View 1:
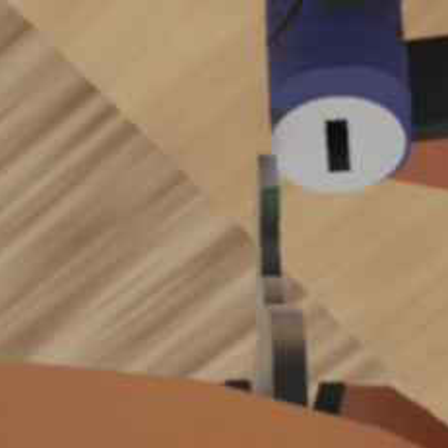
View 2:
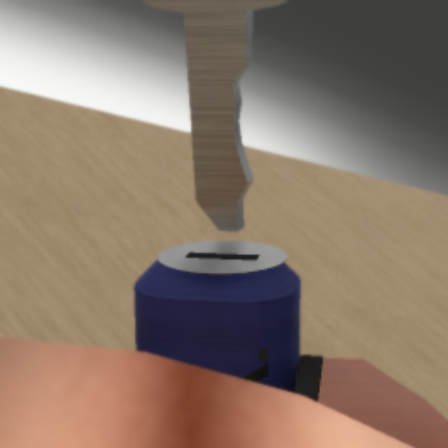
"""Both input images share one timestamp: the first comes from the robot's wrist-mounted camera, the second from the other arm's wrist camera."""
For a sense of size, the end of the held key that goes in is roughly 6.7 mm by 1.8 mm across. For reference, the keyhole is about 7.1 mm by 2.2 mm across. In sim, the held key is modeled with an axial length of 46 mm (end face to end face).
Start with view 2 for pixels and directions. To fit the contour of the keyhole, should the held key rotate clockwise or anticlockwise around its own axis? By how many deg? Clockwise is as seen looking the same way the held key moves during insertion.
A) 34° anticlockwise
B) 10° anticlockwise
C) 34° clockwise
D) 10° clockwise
B

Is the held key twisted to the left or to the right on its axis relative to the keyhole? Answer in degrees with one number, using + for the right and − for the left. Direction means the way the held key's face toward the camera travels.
-10

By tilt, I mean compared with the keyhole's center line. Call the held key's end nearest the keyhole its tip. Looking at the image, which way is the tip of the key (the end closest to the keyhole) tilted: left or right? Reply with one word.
right

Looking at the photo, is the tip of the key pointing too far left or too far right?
It's pointing too far right.

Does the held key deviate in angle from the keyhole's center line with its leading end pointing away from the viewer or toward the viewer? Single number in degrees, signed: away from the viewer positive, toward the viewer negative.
-1

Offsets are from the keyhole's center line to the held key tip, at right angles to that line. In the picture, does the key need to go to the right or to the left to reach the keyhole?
It needs to go to the left.

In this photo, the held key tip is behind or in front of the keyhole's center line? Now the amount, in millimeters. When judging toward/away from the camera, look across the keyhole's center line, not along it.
6.7 mm behind

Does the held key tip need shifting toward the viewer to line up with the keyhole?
Yes
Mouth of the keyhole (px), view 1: x=337, y=145
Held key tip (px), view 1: x=266, y=161
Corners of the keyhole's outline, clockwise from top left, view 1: x=324, y=119, x=347, y=117, x=350, y=171, x=328, y=172
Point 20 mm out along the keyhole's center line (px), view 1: x=348, y=311
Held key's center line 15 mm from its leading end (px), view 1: x=269, y=290
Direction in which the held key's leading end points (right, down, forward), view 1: [-0.04, -0.87, 0.48]
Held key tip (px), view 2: x=231, y=229
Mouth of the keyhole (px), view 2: x=222, y=256
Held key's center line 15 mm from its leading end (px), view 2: x=223, y=77
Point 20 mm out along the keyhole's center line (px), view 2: x=220, y=46
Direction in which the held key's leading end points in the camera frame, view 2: [0.05, 0.93, 0.36]
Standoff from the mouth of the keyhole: 1.1 mm
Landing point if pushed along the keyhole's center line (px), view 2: x=231, y=240
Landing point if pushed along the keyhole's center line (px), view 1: x=266, y=152

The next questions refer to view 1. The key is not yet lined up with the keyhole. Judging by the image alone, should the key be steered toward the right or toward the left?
Toward the right

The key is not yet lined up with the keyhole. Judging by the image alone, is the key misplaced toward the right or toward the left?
Toward the left
